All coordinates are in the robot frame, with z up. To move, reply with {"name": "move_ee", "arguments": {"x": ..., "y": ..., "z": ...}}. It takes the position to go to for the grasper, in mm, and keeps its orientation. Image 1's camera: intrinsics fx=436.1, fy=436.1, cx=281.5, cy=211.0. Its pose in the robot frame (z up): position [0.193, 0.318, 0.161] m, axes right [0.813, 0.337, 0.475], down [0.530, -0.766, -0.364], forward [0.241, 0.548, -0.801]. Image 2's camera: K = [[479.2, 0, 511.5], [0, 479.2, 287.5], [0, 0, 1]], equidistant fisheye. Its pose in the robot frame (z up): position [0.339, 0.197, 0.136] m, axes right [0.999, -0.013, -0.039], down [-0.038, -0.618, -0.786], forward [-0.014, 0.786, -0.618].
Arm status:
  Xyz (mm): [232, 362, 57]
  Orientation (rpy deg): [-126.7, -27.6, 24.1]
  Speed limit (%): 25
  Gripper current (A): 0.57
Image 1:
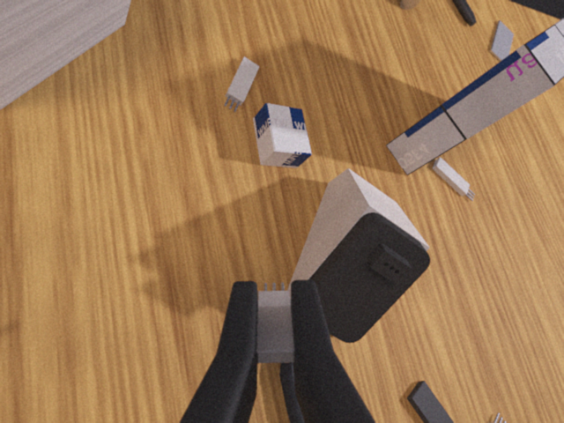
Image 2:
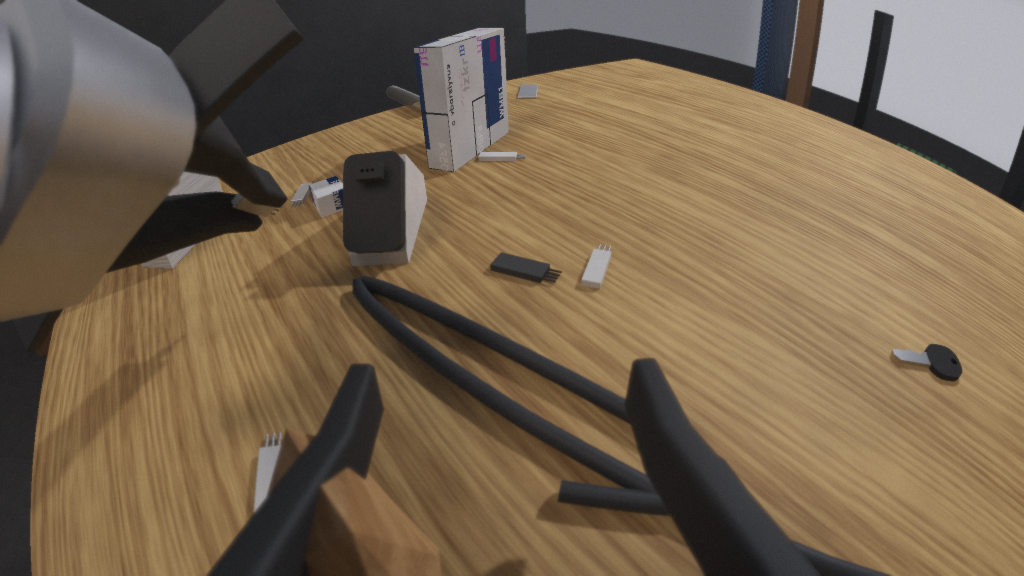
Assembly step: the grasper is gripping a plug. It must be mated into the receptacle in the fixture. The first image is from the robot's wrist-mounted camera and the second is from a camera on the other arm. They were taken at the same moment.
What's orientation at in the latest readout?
[-126.7, -27.6, 24.1]
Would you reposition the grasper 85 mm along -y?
{"name": "move_ee", "arguments": {"x": 232, "y": 277, "z": 57}}
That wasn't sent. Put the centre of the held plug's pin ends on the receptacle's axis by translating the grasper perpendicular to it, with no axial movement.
{"name": "move_ee", "arguments": {"x": 269, "y": 374, "z": 72}}
